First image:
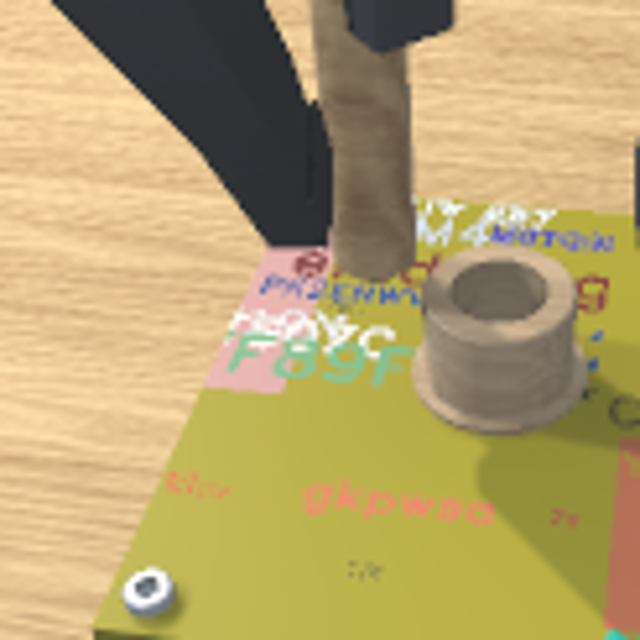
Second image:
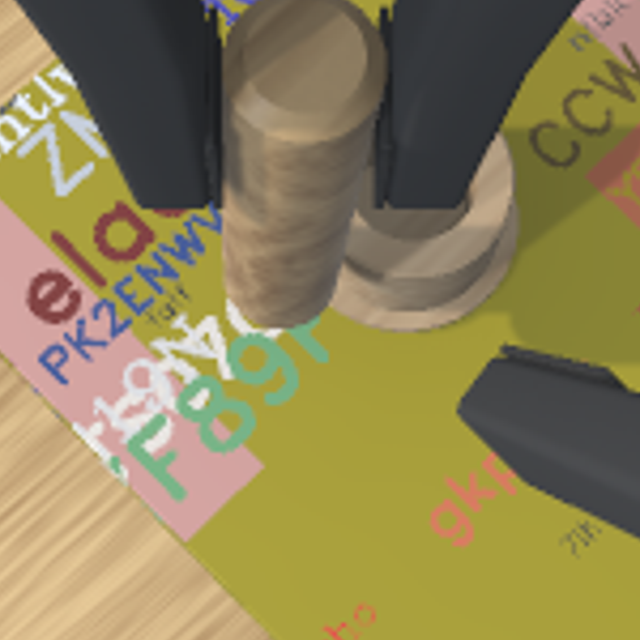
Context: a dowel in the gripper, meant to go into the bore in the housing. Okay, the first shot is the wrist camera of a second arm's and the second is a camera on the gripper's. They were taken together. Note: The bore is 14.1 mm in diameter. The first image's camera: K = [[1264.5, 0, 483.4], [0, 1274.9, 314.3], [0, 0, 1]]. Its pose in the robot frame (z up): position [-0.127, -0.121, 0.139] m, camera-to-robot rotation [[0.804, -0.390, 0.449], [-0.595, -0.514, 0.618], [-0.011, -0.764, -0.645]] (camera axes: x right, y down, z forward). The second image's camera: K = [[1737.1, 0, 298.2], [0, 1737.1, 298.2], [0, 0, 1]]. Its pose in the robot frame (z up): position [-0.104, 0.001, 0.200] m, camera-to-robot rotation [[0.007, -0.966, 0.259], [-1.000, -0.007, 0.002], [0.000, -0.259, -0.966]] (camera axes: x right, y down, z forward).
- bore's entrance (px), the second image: (412, 177)
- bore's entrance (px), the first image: (499, 290)
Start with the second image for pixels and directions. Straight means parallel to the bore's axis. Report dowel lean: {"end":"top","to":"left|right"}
{"end":"top","to":"right"}
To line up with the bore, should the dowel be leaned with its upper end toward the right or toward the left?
Its upper end should be leaned toward the left.
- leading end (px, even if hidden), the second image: (280, 277)
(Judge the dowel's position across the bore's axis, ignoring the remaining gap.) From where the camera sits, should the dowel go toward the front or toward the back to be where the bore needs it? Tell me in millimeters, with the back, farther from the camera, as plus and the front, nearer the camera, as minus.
+12.7 mm
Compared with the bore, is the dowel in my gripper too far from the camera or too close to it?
It's too close to the camera.
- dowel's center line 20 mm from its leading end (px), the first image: (367, 144)
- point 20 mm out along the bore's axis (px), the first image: (498, 170)
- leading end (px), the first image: (376, 262)
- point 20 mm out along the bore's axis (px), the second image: (425, 107)
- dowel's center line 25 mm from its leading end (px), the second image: (288, 204)
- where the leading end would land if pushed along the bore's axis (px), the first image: (377, 272)
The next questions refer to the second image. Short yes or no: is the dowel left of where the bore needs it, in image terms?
Yes
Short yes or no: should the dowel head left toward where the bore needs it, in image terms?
No
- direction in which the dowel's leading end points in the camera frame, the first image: [0.00, 0.74, 0.67]
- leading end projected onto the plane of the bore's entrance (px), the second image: (280, 282)
